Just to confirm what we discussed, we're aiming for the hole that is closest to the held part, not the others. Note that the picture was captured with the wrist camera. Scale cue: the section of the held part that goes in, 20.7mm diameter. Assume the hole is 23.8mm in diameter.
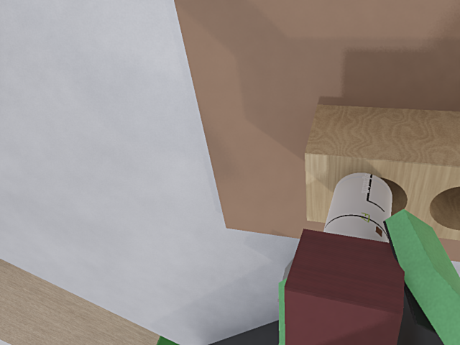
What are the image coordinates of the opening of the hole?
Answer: (373, 199)
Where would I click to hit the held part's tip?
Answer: (363, 193)
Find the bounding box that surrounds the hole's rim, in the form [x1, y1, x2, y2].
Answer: [342, 176, 407, 219]
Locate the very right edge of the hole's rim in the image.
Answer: (407, 202)
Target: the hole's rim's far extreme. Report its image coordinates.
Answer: (371, 219)
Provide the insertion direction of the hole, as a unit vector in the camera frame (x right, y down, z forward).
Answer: [0.28, -0.68, 0.67]
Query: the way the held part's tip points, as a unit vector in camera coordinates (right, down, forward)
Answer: [0.34, -0.52, 0.78]
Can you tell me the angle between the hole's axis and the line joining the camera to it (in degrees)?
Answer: 46.6°
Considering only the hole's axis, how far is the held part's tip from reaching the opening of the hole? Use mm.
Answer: 2 mm
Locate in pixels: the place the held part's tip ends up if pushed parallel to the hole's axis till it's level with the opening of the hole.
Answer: (363, 190)
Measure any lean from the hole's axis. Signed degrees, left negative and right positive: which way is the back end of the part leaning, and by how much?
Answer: -1.9°
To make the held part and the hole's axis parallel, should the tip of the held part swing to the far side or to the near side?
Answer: near side
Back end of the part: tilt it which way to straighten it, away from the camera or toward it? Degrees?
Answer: Away from the camera, 11.3°
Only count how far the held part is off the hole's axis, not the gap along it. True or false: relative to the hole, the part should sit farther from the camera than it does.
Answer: True
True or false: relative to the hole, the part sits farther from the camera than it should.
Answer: False
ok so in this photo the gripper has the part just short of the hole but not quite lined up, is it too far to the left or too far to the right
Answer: too far to the left
